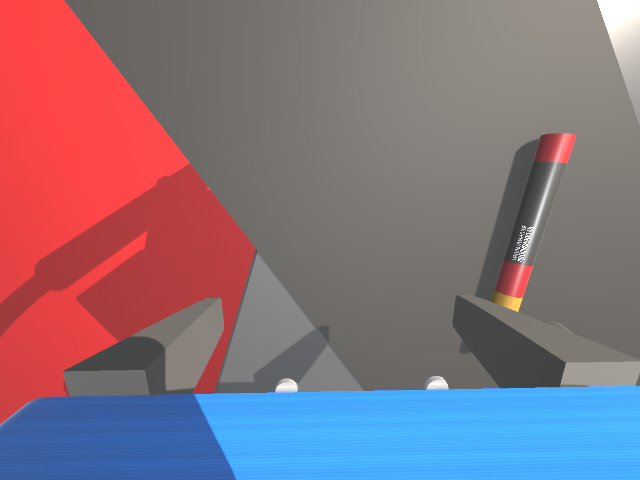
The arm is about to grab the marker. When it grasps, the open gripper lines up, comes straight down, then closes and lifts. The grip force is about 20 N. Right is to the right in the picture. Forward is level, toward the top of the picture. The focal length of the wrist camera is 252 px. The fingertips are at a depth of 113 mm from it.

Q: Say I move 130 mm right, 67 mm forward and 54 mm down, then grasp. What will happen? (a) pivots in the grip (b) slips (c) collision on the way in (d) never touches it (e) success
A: e

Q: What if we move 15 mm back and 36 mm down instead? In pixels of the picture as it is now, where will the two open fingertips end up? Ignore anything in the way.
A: (246, 305) and (419, 302)

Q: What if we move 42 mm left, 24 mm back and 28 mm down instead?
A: (170, 326) and (351, 323)

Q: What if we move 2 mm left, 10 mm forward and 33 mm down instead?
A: (239, 266) and (422, 263)

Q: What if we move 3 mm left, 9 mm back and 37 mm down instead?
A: (241, 293) and (413, 291)

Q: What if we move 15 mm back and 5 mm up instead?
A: (221, 350) and (456, 347)

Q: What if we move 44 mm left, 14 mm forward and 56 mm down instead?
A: (183, 249) and (344, 248)

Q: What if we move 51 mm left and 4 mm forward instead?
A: (105, 306) and (341, 303)
